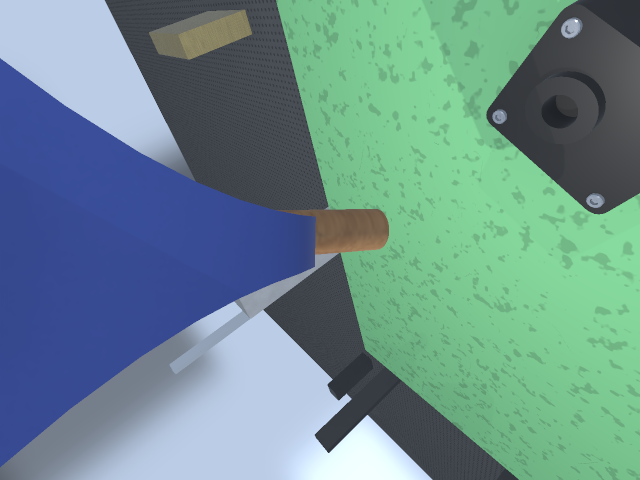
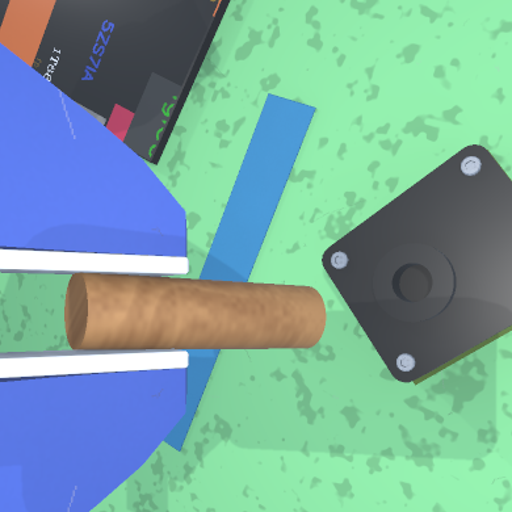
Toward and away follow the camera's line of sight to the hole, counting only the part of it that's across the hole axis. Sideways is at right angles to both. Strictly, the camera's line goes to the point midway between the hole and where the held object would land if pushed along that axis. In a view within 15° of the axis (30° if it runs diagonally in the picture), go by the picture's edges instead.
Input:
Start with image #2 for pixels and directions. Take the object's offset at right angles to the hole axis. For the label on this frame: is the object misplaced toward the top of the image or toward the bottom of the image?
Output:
Bottom
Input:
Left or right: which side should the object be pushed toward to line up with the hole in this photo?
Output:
right
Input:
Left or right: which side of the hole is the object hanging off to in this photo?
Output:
left
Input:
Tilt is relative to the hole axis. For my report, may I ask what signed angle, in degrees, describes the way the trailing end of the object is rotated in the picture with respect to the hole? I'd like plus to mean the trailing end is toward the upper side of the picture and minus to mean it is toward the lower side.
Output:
+1.9°
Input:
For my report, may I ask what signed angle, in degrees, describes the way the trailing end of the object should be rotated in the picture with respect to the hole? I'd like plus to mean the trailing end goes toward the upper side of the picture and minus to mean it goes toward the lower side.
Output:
-1.9°
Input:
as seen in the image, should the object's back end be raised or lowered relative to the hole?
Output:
it should be lowered.
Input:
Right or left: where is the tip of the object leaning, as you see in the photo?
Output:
right
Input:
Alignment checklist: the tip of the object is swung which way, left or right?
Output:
right
